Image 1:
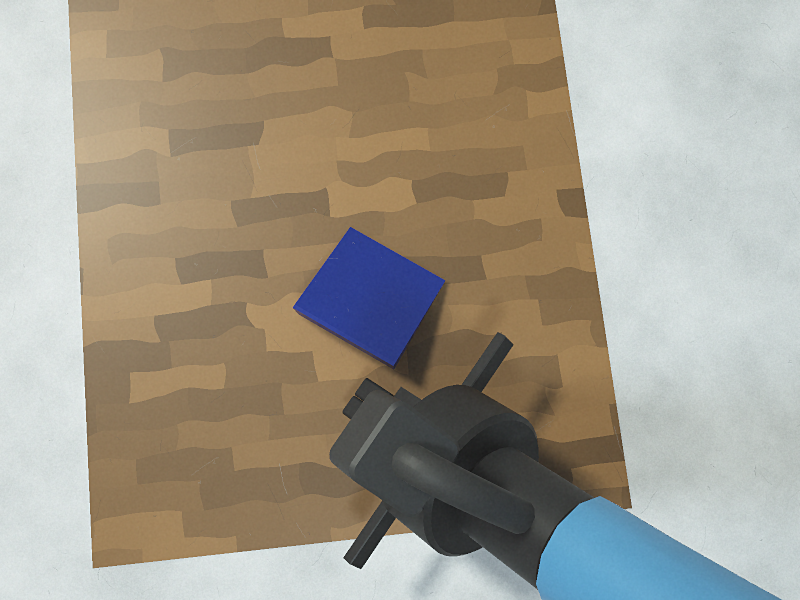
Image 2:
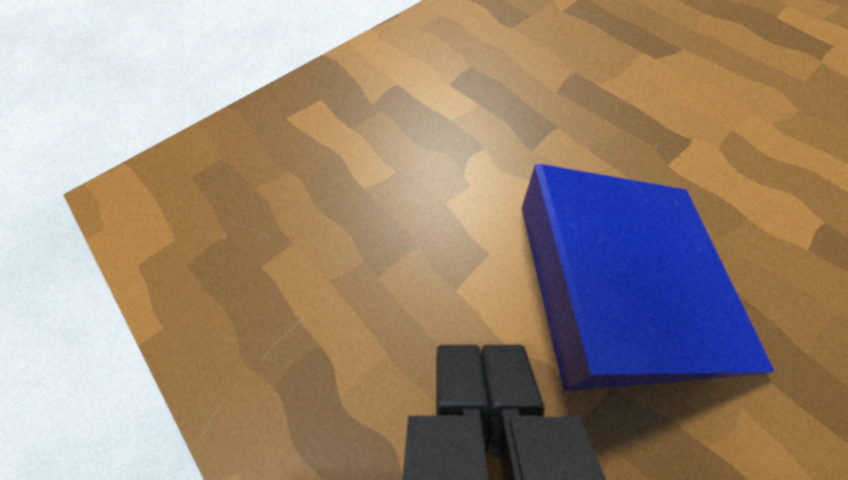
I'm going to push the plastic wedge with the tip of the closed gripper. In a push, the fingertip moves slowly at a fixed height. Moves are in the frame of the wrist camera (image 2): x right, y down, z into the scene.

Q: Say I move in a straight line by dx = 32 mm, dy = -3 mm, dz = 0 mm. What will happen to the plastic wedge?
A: It slides, and turns counterclockwise by about 25° (seen from above).

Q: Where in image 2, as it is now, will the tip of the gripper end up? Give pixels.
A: (603, 354)

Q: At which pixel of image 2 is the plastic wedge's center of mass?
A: (616, 272)
